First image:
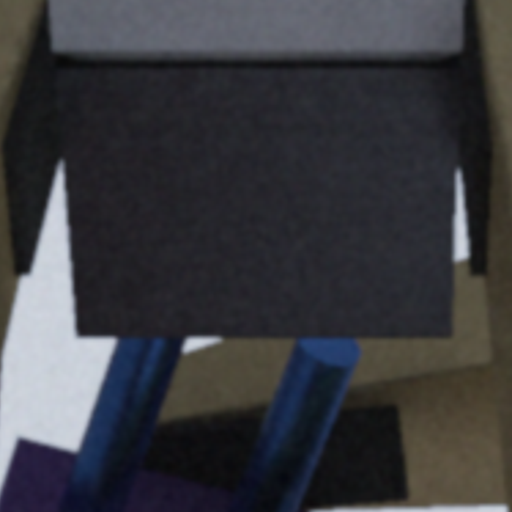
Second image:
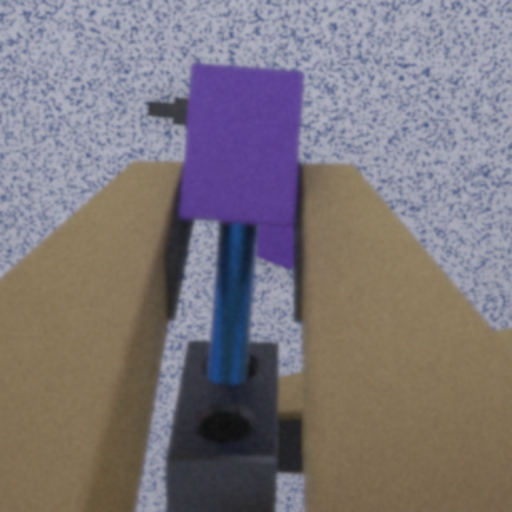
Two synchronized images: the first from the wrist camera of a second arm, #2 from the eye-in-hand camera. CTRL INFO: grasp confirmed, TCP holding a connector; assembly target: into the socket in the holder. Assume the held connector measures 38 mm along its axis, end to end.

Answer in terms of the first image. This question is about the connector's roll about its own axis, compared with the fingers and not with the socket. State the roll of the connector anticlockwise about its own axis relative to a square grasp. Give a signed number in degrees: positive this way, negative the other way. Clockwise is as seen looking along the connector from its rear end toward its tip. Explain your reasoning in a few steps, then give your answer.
Across its tip, its midline runs from [135, 289] to [359, 352]
Square in the fingers, that would run from [135, 290] to [359, 351]
So it's rolled about 1° anticlockwise
So: 1
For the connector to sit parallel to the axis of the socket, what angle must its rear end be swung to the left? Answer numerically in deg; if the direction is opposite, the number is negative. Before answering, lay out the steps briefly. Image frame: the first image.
Tip at [248, 321]
10 mm back along its center line: [206, 432]
If it were straight, that would be at [251, 433]
The difference has a component of 45.1 px to the left
At about 13.85 px/mm, that's 45.1 / 13.85 = 3.3 mm
Its rear end leans asin(3.3 / 10) = 19° that way, so its tip points to the right
So: -19
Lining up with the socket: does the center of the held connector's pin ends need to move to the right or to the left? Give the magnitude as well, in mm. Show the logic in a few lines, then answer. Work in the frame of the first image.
Tip at [248, 321], socket at [268, 283]
Gap along the axis ≈ 3.2 mm
Pushed straight in, it lands at [247, 283]
Its miss has a component of 20.5 px to the left
Scale that way ≈ 14.42 px/mm
Offset = 20.5 / 14.42 = 1.4 mm
So: Right, 1.4 mm
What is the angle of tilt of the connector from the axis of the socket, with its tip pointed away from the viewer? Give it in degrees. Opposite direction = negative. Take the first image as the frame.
2
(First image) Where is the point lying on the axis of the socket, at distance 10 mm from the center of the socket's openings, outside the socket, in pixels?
[270, 397]
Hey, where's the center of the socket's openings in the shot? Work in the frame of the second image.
[228, 392]
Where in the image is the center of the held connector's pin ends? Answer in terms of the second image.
[229, 365]
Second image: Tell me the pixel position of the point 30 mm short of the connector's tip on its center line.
[246, 132]
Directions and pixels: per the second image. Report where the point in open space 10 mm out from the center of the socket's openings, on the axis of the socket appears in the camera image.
[228, 324]
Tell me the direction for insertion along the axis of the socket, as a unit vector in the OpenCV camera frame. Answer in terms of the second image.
[-0.04, 0.94, 0.33]
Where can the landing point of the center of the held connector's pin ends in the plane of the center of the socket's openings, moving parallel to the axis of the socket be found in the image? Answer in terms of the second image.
[229, 386]
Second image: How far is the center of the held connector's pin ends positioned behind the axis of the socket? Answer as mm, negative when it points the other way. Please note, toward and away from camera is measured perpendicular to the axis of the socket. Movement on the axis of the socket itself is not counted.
1.4
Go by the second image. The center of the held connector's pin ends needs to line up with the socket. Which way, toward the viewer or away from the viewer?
Toward
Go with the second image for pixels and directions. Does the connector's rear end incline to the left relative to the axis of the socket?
No
